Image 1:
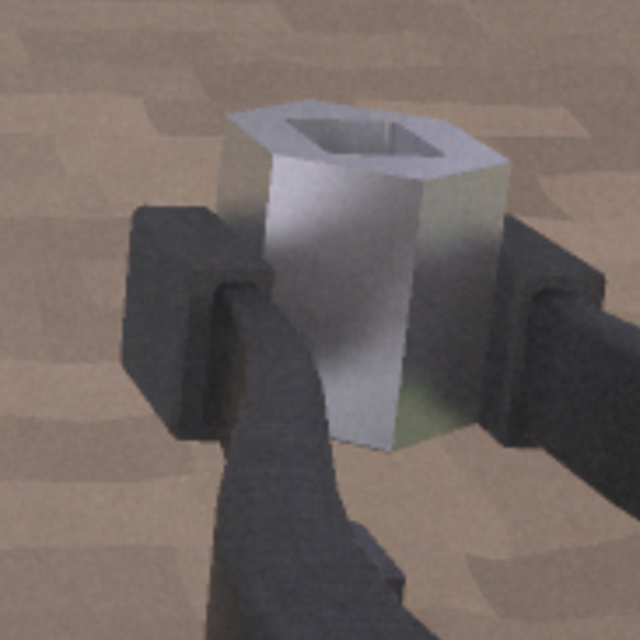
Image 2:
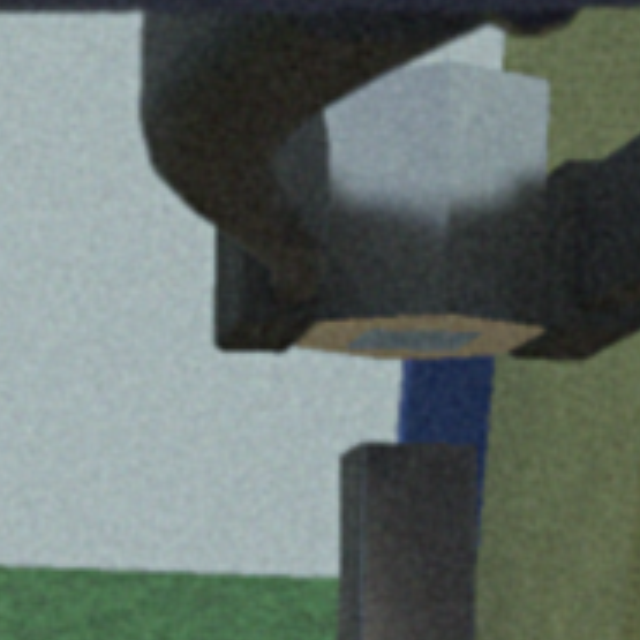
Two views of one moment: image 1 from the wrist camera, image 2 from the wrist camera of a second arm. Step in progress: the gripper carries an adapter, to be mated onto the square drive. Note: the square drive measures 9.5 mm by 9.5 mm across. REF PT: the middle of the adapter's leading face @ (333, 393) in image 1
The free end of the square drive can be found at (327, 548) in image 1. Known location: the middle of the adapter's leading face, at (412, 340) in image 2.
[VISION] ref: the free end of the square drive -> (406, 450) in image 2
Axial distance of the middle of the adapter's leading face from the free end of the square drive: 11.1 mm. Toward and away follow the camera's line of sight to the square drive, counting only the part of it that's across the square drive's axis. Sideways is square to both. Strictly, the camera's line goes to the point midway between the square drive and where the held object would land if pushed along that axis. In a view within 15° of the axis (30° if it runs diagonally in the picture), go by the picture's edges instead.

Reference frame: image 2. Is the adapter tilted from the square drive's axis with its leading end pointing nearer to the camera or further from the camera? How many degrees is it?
Further, 1°

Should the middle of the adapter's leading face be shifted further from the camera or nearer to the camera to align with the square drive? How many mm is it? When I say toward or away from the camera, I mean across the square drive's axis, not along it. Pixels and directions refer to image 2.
Nearer, 6 mm

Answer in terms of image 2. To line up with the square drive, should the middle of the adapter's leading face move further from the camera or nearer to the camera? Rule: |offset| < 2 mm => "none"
Nearer

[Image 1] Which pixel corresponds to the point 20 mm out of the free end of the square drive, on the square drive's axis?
(350, 320)

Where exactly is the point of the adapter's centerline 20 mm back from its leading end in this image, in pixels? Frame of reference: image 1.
(359, 170)

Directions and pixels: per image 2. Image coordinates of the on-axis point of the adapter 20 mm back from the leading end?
(416, 129)

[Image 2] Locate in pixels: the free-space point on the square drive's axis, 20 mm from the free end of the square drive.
(407, 230)

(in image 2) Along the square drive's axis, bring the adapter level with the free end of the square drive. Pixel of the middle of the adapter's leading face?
(411, 459)

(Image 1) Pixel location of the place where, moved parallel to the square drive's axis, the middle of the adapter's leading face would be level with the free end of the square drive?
(321, 515)

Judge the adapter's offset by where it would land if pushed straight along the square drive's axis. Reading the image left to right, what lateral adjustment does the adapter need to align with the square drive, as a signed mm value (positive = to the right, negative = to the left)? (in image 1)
+1 mm

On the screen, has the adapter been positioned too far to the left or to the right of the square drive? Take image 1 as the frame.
It has been positioned too far to the left.
